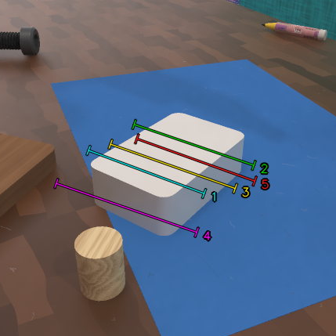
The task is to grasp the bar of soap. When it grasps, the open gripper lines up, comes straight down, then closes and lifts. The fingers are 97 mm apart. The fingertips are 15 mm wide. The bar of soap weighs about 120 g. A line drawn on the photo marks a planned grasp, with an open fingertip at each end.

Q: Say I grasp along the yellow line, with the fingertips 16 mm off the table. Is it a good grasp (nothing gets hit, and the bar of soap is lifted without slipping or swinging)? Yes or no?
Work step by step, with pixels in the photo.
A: Open fingertips: (110, 144) and (235, 188)
Way in: clear.
The fingers overlap it by 12 mm from their tips.
Width at the pads: 60 mm
Once gripped, the pads press on it head-on.
Weight: about 120 g
Center of mass: (172, 166), 2 mm horizontally from the middle of where it's gripped
The pads can hold that.
Answer: Yes
